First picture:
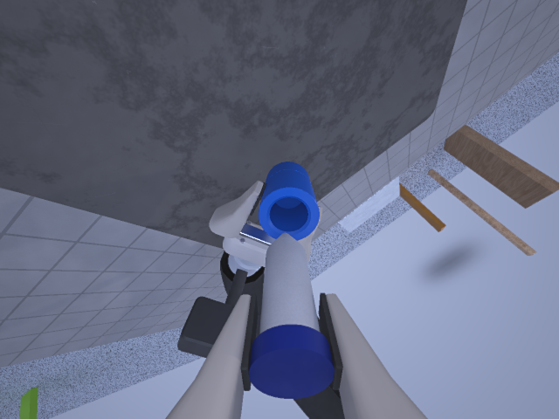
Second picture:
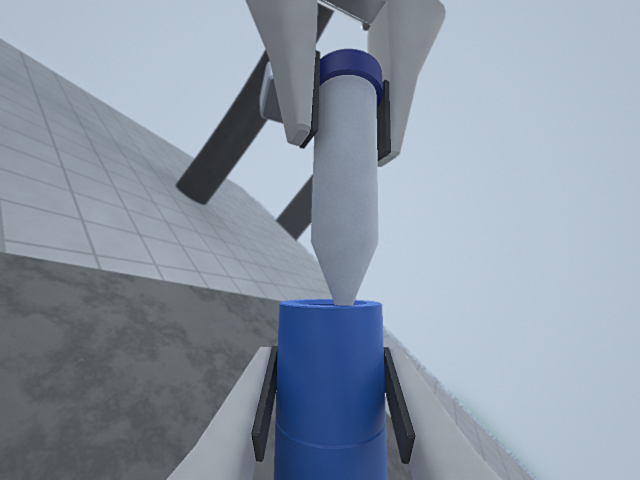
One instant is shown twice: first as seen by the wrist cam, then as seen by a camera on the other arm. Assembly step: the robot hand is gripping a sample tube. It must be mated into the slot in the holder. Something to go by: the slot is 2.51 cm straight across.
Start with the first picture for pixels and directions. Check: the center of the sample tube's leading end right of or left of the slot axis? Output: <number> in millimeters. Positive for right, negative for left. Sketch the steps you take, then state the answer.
Tip at (285, 236), slot at (288, 216)
Gap along the axis ≈ 0.2 mm
Pushed straight in, it lands at (285, 236)
Its miss has a component of 4.1 px left
Scale that way ≈ 1.52 px/mm
Offset = 4.1 / 1.52 = 2.7 mm
=> -2.7
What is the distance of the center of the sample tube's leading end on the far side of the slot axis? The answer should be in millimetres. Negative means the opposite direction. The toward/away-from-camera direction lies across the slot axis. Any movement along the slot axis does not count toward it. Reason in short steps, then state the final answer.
The first picture: tip at (285, 236), slot at (288, 216)
The second picture: tip at (343, 305), slot at (330, 302)
Let g be the gap along the axis, d the offset away from the first picture's camera, and s the offset to the right in the first picture
s ≈ -2.7 mm
In the first picture it looks 13.4 mm out along the axis: 0.46 g + 0.89 d + 0.02 s = 13.4
In the second picture it looks -0.9 mm out along the axis: 1.0 g - 0.07 d + 0.03 s = -0.9
Solving: g = 0.2 mm, d = 15.0 mm
=> +15.0
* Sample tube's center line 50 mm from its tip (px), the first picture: (287, 293)
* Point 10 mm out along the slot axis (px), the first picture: (289, 224)
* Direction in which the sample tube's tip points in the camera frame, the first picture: [0.00, -0.42, 0.91]
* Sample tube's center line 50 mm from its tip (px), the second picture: (344, 165)
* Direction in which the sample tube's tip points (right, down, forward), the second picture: [-0.03, 0.98, -0.18]
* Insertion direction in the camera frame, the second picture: [-0.01, 0.99, -0.16]
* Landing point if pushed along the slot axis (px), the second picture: (343, 305)
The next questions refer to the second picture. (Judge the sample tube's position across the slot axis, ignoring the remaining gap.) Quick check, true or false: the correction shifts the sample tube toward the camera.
False
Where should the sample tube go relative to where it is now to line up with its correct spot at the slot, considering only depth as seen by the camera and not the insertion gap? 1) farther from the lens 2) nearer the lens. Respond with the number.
1
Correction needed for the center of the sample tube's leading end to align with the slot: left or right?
Left
